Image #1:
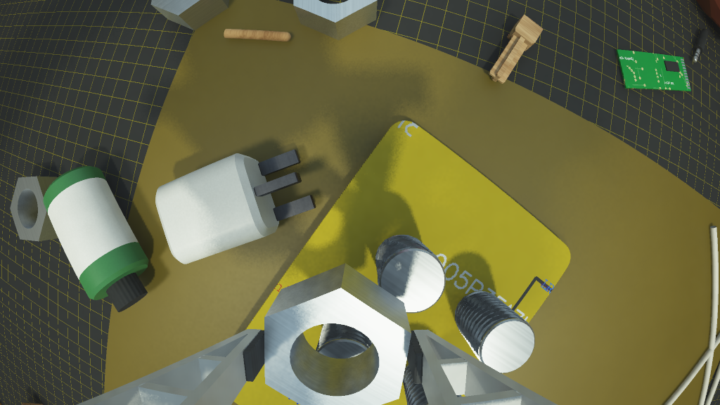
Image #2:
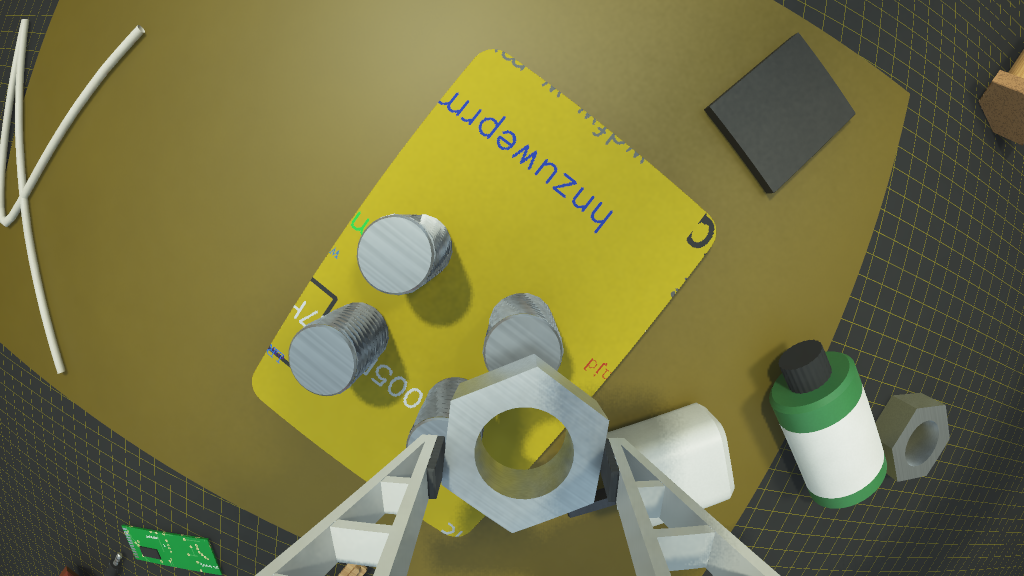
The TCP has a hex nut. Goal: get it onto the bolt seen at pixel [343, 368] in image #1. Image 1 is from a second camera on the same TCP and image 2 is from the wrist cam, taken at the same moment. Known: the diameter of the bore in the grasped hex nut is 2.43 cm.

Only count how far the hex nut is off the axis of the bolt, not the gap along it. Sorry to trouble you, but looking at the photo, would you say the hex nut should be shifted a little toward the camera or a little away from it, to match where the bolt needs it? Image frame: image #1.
away

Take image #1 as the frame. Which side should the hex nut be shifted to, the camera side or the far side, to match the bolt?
The far side, 19.7 mm.

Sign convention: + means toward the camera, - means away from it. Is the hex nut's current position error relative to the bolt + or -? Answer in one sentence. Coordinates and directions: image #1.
The error is +.

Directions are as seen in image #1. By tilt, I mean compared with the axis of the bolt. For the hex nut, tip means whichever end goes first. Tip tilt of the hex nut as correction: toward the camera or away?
As correction, the tip should be tilted 6.5° away from the camera.

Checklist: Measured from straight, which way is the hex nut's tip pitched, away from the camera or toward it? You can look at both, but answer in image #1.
The tip is pitched 6.5° toward the camera.

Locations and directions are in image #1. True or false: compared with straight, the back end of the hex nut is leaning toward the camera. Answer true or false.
false

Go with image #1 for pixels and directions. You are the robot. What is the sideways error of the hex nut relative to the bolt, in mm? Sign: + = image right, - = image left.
-3.6 mm
